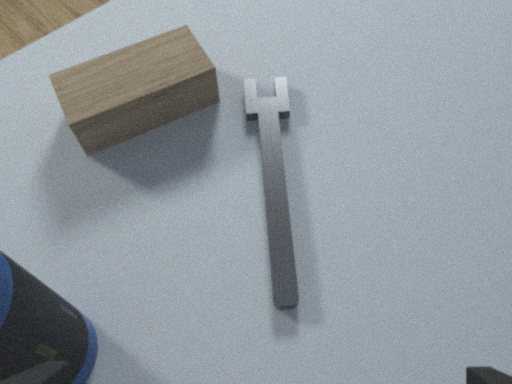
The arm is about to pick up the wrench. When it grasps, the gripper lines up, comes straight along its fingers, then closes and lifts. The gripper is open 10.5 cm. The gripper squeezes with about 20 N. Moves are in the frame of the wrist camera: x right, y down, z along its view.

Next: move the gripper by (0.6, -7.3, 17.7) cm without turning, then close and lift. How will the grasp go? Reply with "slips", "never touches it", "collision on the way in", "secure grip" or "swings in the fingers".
secure grip
